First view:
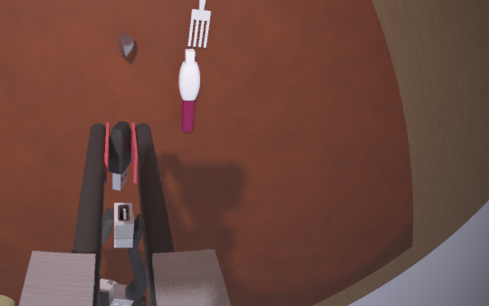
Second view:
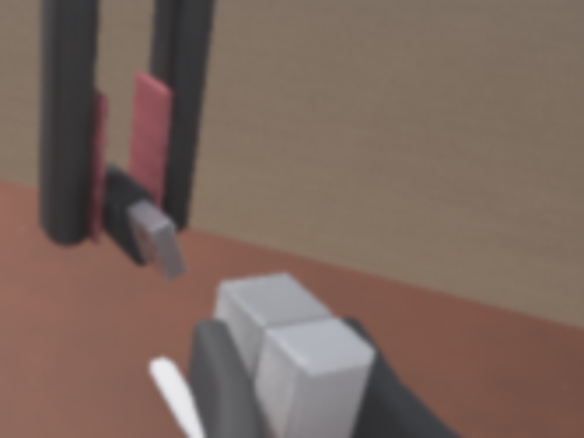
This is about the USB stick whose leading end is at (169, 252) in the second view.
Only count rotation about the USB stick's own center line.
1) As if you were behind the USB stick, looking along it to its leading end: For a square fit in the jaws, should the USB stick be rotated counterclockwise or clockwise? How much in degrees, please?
Counterclockwise, 21.9°

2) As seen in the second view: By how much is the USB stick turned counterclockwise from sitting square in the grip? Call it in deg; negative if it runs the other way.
+21.9

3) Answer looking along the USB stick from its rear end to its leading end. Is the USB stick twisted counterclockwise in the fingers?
No

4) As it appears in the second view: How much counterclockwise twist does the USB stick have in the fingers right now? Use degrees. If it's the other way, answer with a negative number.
+21.9
